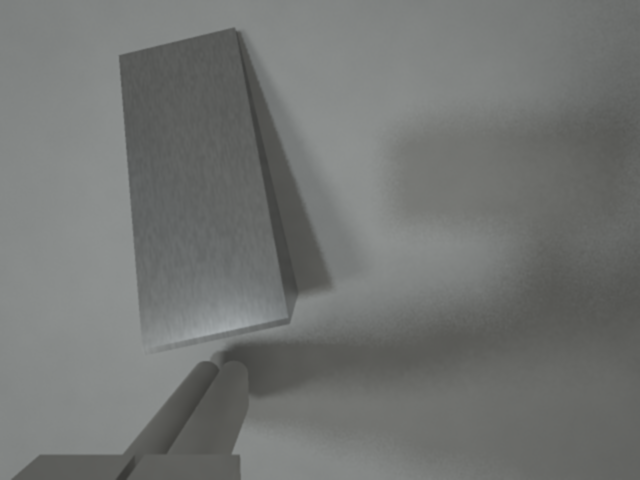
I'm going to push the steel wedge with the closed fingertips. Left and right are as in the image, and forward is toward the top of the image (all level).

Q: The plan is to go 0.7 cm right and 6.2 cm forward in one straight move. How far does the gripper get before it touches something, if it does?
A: About 1.6 cm
